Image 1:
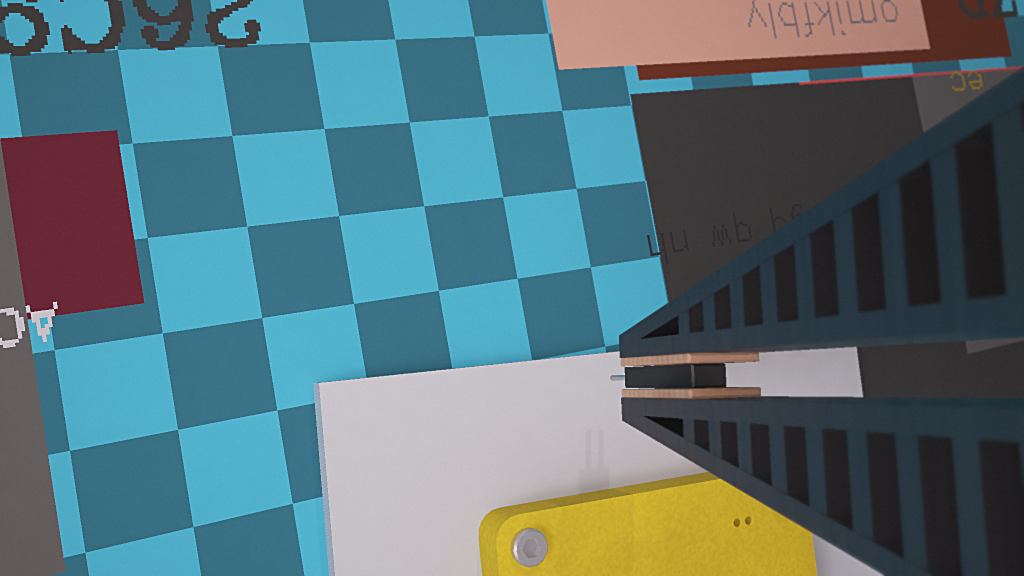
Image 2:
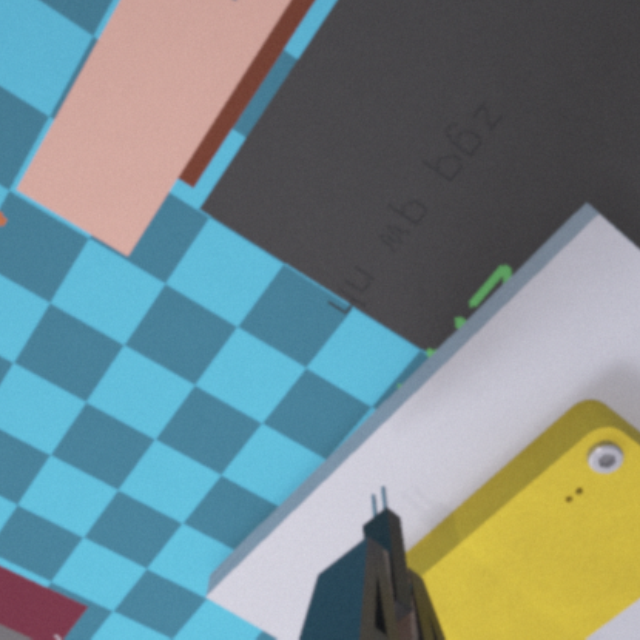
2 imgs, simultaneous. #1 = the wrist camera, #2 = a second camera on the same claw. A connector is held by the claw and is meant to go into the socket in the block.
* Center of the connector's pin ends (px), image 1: (618, 377)
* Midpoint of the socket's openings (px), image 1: (743, 521)
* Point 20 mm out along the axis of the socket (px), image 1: (817, 538)
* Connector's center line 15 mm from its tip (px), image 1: (663, 376)
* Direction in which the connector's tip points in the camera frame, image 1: [-0.37, 0.11, 0.92]
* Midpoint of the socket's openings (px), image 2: (574, 495)
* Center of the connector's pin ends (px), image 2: (378, 491)
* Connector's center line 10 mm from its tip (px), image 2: (382, 530)
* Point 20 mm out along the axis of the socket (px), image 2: (612, 578)
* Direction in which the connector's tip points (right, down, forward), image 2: [0.00, -0.40, 0.92]
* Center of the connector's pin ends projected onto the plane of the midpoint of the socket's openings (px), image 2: (378, 491)
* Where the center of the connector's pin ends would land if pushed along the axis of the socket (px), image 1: (618, 377)
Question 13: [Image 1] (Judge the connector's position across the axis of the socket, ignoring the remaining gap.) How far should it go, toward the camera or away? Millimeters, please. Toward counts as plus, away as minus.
-29 mm
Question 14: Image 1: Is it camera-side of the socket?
Yes.
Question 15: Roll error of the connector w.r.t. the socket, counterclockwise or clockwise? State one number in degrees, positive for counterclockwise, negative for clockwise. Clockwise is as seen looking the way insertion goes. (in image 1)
-5
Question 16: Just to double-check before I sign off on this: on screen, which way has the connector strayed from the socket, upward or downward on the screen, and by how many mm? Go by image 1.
Upward, 23 mm
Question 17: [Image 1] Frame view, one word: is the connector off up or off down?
up
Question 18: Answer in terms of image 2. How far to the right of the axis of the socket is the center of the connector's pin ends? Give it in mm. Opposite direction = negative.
-35
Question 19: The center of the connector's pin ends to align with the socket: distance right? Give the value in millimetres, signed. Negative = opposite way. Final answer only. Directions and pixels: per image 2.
35
